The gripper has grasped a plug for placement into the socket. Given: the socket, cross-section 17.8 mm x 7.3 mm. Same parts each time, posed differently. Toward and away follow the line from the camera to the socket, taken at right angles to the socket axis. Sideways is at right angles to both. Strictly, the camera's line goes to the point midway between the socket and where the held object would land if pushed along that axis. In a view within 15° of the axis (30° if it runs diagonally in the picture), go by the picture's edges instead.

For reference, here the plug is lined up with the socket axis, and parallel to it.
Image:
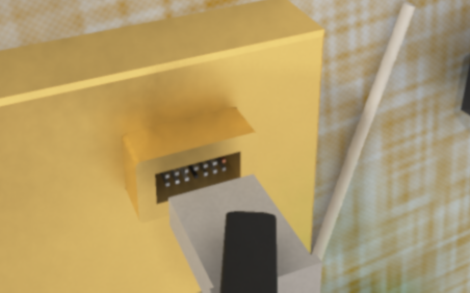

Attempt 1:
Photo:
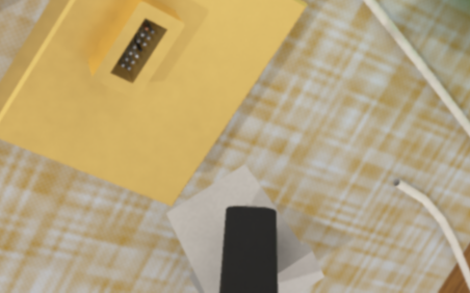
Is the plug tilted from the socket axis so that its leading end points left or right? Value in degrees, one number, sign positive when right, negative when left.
-3

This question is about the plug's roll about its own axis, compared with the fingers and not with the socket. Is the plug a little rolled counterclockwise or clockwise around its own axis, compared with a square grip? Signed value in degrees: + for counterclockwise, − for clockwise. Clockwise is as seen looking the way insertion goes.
+22

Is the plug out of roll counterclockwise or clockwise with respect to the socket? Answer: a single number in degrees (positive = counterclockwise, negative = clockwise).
-32

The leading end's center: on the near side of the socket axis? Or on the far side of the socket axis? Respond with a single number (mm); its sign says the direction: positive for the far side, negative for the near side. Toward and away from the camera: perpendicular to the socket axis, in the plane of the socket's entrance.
+3.5

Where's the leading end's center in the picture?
[211, 198]

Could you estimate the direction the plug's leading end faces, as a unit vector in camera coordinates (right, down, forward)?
[-0.36, -0.37, 0.86]

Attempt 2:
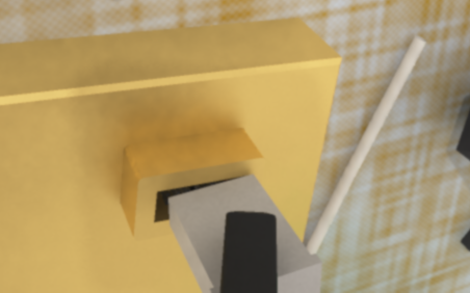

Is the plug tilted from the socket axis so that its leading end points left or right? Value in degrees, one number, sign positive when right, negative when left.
-1

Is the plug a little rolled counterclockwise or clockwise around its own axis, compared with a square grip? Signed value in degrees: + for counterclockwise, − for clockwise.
0

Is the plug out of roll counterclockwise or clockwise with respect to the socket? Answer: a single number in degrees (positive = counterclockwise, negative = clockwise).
+6

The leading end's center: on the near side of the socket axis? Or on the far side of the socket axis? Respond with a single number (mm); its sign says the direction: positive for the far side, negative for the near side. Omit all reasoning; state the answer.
+1.0

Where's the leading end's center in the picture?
[211, 198]

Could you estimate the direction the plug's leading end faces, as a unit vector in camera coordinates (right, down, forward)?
[-0.36, -0.37, 0.86]

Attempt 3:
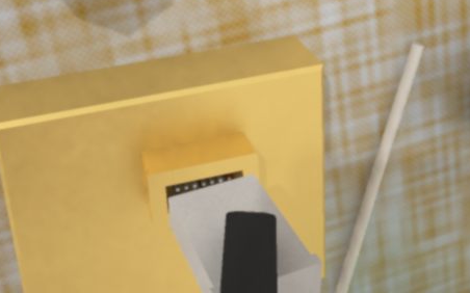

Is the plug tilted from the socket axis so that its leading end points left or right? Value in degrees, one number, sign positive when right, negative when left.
-5

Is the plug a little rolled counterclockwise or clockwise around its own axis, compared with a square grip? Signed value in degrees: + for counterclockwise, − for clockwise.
0

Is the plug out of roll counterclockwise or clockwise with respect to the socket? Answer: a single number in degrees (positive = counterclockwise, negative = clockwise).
-1

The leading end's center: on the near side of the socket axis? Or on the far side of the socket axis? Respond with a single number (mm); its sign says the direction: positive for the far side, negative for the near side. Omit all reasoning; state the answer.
-14.2

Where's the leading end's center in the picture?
[211, 198]

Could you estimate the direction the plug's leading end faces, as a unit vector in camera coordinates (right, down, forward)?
[-0.36, -0.37, 0.86]

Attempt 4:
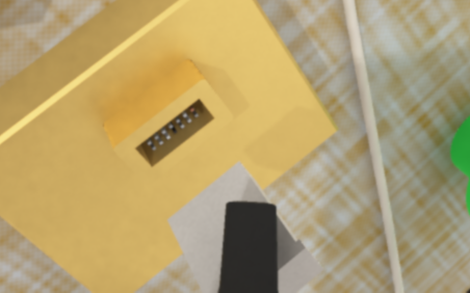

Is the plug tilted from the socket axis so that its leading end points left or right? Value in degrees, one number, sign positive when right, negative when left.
0

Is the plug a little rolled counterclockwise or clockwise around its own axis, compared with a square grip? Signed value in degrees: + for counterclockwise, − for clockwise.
+32

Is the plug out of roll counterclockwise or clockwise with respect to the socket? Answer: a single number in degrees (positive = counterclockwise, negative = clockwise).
+1

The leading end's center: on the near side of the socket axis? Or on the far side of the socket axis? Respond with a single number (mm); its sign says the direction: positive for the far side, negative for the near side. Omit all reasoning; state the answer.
-3.4

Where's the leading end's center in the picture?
[211, 198]

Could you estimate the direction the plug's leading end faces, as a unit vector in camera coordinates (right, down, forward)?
[-0.36, -0.37, 0.86]

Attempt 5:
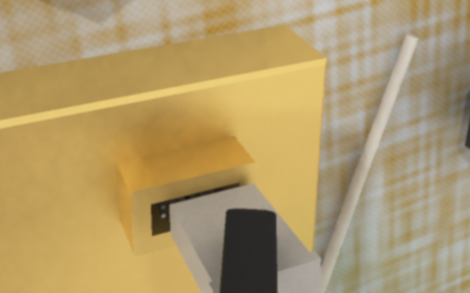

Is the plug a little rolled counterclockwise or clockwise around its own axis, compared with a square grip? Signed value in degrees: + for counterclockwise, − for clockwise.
-1

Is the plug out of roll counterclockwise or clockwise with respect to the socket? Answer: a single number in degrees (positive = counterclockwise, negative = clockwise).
+1

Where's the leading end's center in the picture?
[212, 207]

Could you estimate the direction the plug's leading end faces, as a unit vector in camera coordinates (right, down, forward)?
[-0.34, -0.25, 0.90]

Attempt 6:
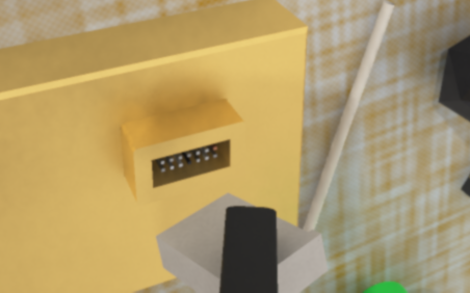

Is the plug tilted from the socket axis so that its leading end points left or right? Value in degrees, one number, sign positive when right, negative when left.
-20

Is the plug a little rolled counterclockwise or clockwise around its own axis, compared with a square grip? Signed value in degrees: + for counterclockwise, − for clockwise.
+1

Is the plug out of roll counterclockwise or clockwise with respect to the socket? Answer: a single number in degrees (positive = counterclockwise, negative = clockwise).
+3

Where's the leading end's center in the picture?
[195, 228]

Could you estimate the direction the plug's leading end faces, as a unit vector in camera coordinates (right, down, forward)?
[-0.58, -0.05, 0.81]
